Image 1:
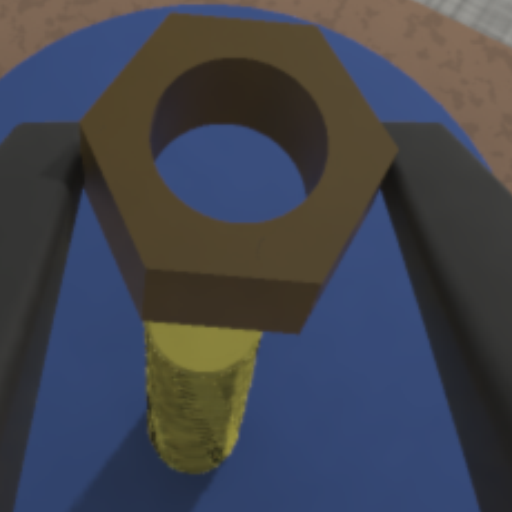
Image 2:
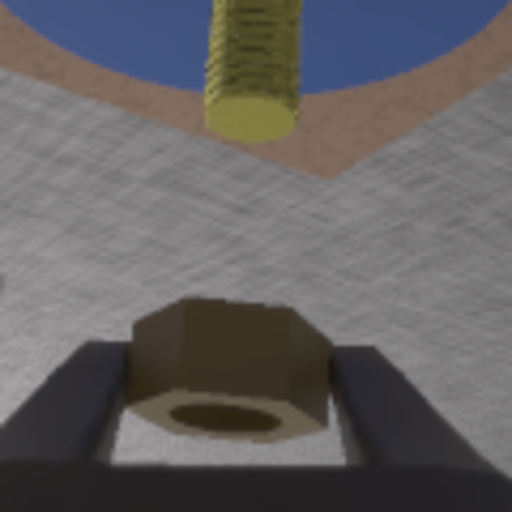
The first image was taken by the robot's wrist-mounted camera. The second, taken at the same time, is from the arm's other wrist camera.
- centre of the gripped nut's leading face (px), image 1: (226, 197)
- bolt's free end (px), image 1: (204, 311)
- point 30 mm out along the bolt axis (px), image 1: (213, 217)
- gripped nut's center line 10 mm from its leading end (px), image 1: (235, 153)
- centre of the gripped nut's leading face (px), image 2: (233, 330)
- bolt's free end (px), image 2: (251, 120)
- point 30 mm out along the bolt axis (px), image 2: (242, 294)
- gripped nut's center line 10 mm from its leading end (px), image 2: (227, 395)
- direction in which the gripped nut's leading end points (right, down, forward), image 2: [0.06, -0.88, 0.46]
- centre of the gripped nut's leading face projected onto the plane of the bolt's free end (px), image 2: (245, 119)
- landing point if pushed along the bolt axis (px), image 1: (212, 314)
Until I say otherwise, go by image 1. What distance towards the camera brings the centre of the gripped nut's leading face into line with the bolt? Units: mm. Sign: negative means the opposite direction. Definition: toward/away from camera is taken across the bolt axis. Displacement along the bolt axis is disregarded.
-0.2
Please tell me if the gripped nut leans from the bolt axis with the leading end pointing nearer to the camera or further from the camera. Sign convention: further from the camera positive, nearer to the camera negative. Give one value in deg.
0
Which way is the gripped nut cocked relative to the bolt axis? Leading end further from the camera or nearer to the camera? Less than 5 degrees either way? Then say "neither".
neither
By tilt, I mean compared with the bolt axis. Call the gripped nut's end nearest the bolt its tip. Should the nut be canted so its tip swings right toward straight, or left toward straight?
Right
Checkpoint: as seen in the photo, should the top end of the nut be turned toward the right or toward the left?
left
